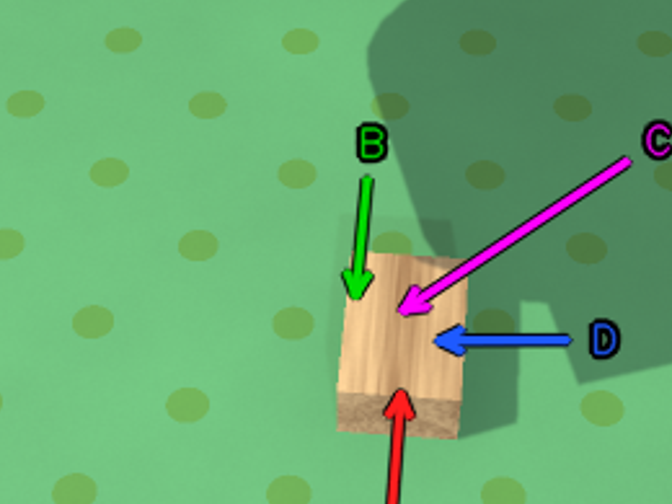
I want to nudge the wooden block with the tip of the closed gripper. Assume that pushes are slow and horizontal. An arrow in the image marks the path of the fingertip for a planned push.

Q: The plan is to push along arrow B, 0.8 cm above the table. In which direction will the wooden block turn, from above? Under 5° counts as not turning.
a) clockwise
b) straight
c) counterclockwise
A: c
